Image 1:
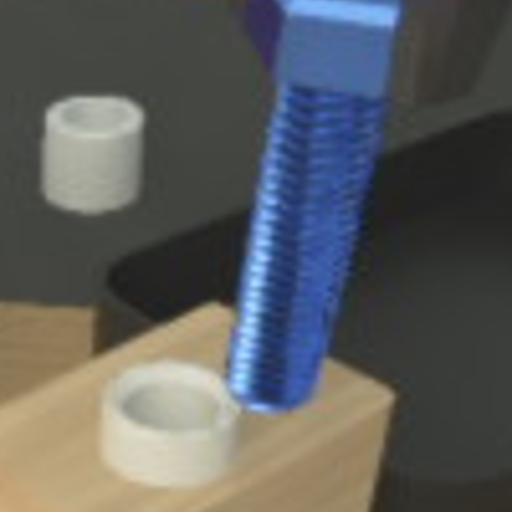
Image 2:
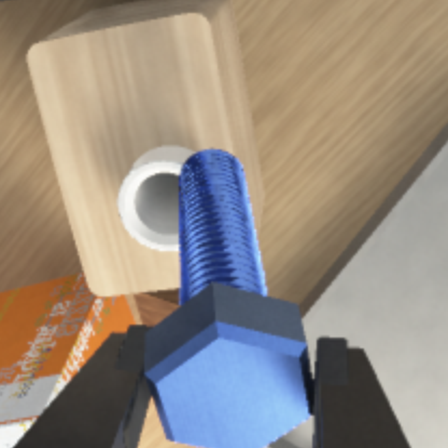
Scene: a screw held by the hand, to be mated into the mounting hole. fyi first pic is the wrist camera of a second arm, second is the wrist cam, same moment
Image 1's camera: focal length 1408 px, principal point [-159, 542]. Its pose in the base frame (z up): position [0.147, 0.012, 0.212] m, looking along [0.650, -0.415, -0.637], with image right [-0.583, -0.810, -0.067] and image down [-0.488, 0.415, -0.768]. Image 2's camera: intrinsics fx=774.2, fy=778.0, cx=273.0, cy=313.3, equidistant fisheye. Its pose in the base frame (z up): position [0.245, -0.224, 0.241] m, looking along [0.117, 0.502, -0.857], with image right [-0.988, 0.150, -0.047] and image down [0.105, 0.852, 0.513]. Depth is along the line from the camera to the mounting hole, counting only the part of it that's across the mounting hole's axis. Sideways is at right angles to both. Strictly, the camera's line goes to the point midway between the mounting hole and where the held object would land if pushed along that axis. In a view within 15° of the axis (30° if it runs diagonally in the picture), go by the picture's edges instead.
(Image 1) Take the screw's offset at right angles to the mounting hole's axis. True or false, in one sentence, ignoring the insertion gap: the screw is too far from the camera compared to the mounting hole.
False, it is not too far from the camera.
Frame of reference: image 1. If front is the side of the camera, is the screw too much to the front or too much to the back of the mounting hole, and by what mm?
Too much to the front, 2.3 mm.
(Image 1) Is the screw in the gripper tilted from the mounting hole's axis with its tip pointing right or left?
left
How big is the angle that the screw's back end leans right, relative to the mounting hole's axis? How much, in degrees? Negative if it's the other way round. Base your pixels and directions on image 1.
2.5
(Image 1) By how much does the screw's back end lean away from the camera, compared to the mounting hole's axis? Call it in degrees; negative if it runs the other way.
-10.1
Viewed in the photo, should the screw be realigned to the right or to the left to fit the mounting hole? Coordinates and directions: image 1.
Left
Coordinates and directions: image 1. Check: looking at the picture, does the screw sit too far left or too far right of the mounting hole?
Too far right
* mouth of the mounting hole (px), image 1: [172, 398]
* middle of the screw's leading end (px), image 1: [268, 384]
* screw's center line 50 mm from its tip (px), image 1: [322, 140]
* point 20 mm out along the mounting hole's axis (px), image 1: [181, 301]
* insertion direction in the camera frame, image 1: [0.07, 0.77, 0.64]
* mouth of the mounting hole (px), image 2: [165, 207]
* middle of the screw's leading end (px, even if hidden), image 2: [211, 177]
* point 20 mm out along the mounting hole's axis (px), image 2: [151, 241]
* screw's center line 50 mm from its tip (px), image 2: [223, 297]
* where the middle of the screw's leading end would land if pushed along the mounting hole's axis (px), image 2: [214, 168]
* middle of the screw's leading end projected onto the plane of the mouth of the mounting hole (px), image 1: [263, 413]
